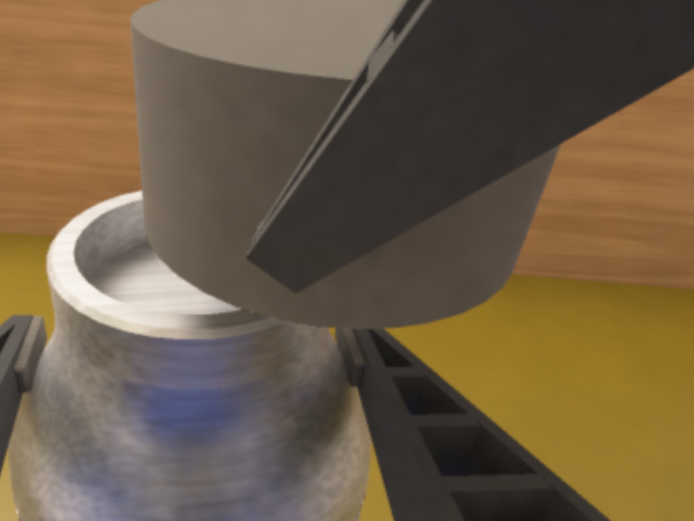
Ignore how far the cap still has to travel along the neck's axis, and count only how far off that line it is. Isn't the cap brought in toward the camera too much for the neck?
Yes

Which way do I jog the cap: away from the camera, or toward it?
away

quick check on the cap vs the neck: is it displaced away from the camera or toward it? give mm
toward the camera, 6.7 mm

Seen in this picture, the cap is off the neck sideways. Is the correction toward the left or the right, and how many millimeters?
Toward the left, 18.3 mm
